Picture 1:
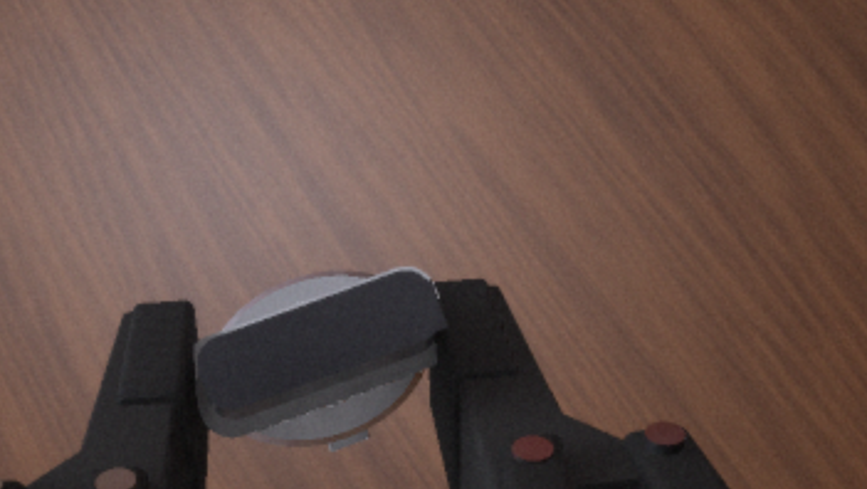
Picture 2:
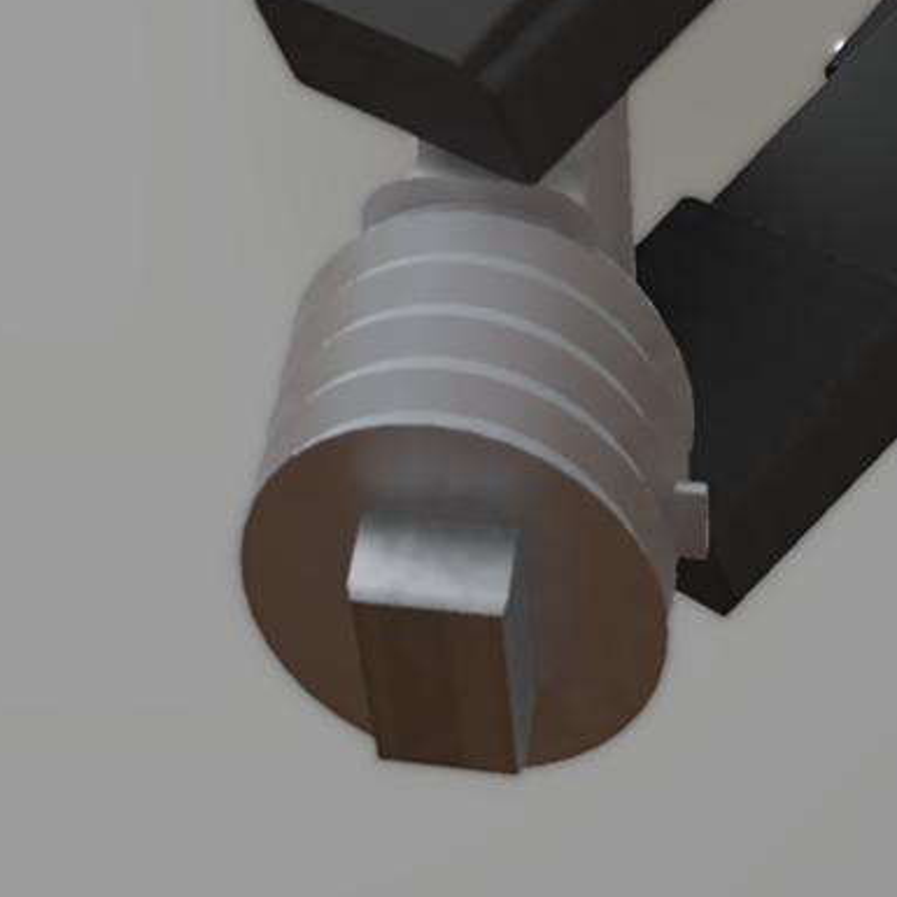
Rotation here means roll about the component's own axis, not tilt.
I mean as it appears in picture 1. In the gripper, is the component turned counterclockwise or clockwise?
Counterclockwise
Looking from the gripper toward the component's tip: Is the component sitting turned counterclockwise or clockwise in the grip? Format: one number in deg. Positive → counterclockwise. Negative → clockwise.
16
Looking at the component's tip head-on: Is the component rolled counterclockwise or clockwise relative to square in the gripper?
Clockwise
